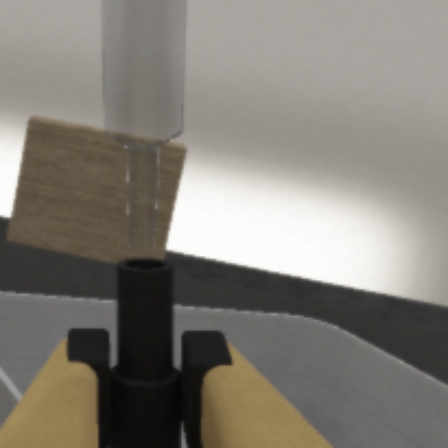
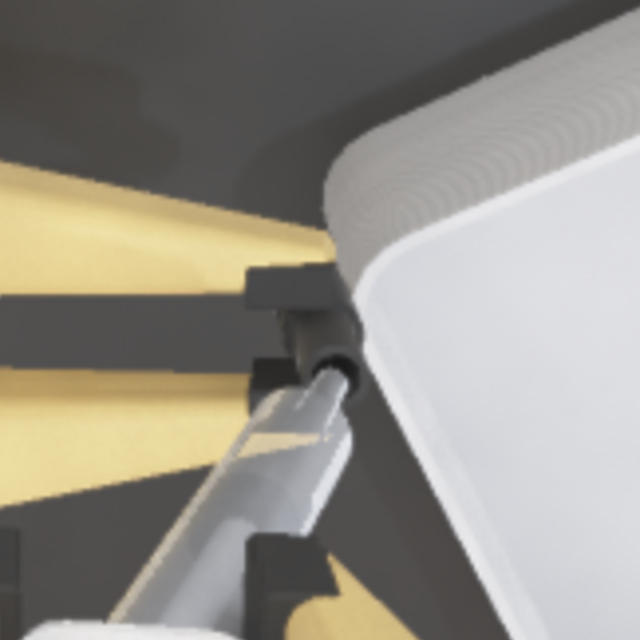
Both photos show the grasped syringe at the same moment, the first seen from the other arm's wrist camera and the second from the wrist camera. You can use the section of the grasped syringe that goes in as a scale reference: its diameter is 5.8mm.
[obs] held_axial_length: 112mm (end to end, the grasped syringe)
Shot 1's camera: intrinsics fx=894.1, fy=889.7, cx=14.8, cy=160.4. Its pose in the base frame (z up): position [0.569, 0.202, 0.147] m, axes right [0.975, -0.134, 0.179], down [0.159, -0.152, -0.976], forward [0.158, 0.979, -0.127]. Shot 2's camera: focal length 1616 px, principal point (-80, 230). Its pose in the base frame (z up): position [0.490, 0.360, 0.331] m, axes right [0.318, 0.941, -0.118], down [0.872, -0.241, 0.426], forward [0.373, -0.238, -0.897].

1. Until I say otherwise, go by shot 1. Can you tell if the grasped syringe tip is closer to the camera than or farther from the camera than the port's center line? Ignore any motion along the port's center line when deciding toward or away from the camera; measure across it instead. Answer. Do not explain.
closer
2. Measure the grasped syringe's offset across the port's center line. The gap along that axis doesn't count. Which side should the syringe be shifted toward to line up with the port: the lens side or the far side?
the far side
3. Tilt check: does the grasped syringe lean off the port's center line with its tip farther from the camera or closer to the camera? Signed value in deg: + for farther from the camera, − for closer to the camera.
+16
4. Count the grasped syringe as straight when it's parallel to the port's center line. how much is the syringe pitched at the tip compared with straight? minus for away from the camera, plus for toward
-16°
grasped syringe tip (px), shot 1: (142, 242)
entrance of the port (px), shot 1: (145, 264)
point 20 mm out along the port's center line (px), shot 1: (145, 155)
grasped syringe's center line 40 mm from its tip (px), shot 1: (143, 26)
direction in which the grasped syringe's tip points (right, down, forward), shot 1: [0.05, 0.92, 0.39]
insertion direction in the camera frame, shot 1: [0.02, 0.99, 0.12]
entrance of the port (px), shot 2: (336, 377)
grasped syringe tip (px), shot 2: (331, 383)
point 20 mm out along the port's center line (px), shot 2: (350, 425)
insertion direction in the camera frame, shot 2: [0.14, -0.24, 0.96]
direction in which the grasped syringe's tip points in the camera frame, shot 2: [0.42, -0.23, 0.88]
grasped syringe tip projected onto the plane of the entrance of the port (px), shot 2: (329, 374)
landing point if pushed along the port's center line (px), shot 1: (142, 265)
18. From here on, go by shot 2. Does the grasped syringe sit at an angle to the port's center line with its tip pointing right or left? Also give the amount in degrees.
right, 16°
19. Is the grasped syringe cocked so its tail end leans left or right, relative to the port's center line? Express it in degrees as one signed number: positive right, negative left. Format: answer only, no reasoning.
-16
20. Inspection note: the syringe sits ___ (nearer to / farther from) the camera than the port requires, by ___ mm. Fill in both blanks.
Nearer to, 0.9 mm
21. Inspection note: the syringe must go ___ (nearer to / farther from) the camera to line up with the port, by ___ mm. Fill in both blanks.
Farther from, 0.9 mm
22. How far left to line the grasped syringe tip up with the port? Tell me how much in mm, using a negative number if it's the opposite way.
-0.9
